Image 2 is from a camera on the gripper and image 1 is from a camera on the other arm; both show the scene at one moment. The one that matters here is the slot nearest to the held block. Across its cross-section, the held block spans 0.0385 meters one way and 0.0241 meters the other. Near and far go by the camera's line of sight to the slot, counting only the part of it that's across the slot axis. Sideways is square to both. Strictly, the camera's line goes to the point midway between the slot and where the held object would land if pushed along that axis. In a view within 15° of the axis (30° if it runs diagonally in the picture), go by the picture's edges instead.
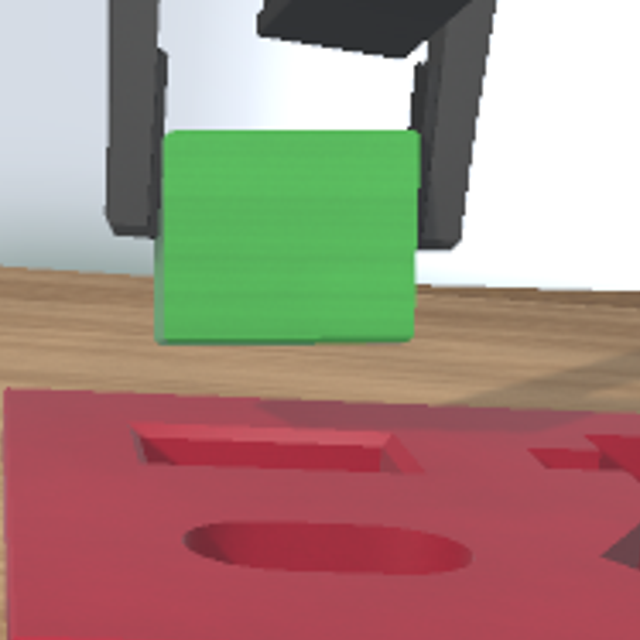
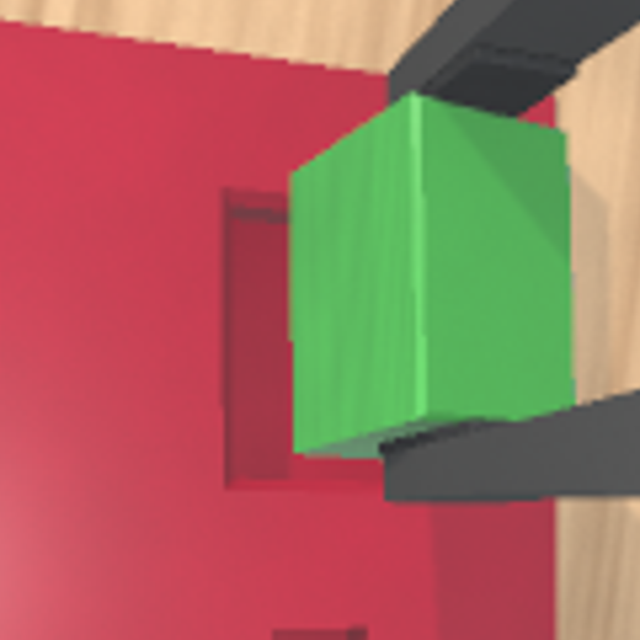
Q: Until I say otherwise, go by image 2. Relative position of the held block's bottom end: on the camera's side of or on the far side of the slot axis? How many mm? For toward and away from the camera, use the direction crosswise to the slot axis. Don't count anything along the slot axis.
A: 0.5 mm to the far side

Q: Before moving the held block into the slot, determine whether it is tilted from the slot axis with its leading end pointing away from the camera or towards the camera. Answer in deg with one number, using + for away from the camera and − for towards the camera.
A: -10.3

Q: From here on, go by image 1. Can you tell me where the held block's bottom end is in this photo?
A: (280, 344)

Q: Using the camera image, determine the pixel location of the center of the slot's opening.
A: (272, 447)

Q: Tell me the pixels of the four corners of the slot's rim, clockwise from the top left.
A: (139, 425), (383, 434), (412, 471), (151, 461)

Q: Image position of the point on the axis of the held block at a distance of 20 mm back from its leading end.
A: (281, 212)

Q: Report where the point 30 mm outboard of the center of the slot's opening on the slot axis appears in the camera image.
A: (287, 255)

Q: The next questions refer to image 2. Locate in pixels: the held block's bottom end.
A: (363, 324)

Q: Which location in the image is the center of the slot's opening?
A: (319, 344)

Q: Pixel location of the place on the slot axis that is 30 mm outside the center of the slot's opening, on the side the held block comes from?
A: (398, 304)

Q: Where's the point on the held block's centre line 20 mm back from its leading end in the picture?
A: (446, 289)

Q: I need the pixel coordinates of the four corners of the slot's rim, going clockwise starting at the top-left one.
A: (234, 201), (399, 218), (400, 481), (235, 477)

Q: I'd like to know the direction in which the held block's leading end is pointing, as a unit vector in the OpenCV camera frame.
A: [-0.49, 0.05, 0.87]

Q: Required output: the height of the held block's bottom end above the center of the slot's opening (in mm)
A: 16.3

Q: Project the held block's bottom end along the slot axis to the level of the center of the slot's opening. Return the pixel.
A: (323, 344)

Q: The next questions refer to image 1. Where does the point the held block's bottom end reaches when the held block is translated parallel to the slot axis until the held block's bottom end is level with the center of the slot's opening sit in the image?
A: (271, 446)

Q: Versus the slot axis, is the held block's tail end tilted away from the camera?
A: yes

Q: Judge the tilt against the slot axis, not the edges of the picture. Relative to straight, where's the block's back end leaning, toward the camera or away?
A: It's leaning away from the camera.
